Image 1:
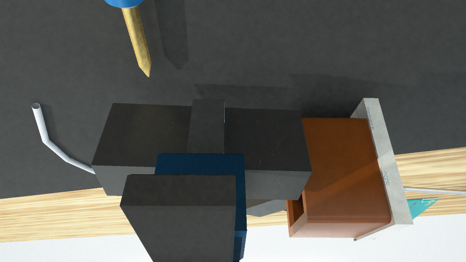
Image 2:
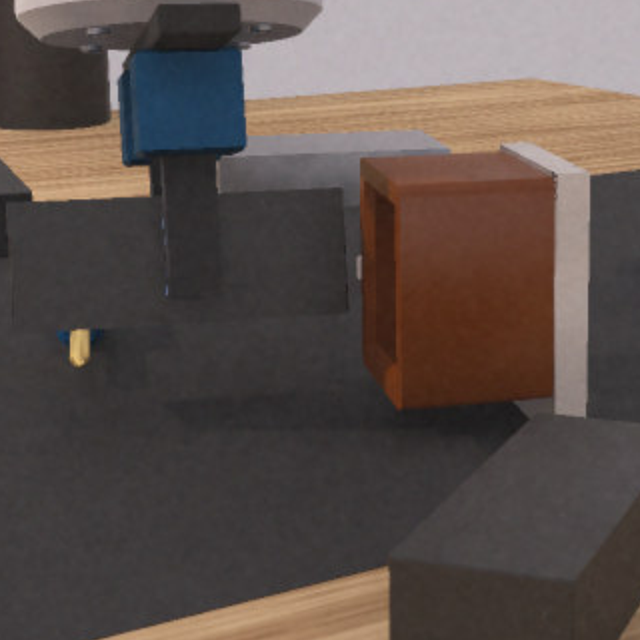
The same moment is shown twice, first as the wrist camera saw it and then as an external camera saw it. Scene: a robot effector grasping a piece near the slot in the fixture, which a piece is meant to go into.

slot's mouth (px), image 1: (292, 179)
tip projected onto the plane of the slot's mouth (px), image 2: (352, 249)
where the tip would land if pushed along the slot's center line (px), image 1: (306, 154)
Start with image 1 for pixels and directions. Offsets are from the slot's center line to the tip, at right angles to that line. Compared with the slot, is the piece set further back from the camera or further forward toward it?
Further forward
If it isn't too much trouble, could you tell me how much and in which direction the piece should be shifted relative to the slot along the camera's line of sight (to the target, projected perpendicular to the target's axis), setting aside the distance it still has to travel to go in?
28.8 mm away from the camera
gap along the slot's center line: 2.9 mm
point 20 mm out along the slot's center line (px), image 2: (289, 285)
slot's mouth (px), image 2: (379, 280)
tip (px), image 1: (299, 154)
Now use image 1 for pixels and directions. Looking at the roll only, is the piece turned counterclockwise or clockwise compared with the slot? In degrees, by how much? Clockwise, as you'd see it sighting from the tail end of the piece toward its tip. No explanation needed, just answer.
counterclockwise, 12 degrees
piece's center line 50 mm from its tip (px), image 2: (123, 261)
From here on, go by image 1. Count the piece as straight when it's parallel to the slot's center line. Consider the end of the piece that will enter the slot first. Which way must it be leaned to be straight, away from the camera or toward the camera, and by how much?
Toward the camera, 2°
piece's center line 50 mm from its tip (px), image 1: (173, 150)
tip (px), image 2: (339, 250)
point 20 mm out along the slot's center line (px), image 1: (251, 179)
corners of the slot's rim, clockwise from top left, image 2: (365, 189), (392, 211), (394, 375), (367, 342)
